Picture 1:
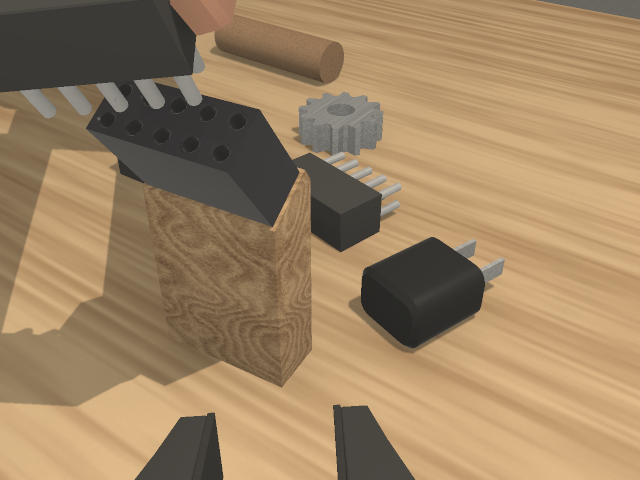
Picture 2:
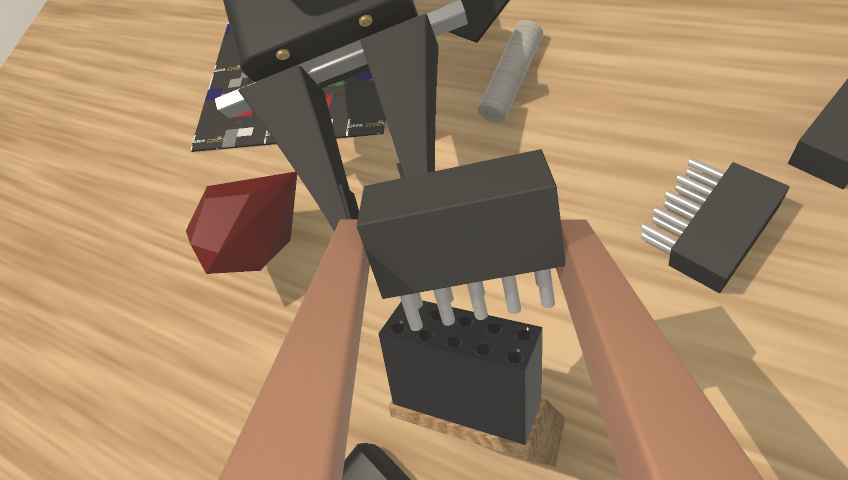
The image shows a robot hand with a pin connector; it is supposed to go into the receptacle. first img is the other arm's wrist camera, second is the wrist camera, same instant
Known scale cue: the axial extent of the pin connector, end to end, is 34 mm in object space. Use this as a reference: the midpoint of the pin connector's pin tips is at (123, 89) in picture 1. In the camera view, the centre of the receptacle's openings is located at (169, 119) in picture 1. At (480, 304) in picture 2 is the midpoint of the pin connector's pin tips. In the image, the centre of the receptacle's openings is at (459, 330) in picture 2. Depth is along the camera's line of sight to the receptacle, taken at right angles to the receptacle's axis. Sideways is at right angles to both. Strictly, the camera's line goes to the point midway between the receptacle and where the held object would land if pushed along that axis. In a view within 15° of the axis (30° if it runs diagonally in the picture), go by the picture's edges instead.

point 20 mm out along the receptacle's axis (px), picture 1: (121, 64)
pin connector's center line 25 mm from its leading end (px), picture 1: (65, 7)
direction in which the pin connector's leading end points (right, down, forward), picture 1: [0.15, 0.40, 0.91]
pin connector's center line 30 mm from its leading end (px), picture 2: (456, 201)
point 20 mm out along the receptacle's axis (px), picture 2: (453, 269)
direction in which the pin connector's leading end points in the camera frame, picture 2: [0.23, 0.81, 0.54]
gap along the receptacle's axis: 10.0 mm
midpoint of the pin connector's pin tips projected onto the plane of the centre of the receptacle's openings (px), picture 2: (482, 334)
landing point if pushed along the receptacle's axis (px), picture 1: (146, 115)
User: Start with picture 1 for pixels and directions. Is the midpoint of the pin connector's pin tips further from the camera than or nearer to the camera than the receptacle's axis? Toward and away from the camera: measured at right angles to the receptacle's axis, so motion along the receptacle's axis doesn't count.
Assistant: further
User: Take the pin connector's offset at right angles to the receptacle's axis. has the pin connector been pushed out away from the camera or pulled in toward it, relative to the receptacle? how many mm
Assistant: pushed out away from the camera, 5.2 mm
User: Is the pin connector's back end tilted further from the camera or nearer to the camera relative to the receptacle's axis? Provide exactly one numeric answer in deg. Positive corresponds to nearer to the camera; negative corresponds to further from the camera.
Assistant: 5
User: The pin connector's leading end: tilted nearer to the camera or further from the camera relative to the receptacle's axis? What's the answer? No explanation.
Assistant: further
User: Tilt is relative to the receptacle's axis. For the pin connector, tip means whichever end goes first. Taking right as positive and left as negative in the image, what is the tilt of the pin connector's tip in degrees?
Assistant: -5°
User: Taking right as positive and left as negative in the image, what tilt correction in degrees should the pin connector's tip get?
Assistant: 5°
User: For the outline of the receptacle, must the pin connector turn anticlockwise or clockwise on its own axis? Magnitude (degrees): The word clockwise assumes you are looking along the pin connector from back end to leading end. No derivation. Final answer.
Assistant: clockwise, 25 degrees
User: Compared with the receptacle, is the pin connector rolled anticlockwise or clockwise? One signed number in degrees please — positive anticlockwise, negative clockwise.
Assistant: 25
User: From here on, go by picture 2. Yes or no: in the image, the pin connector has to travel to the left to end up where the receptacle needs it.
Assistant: Yes
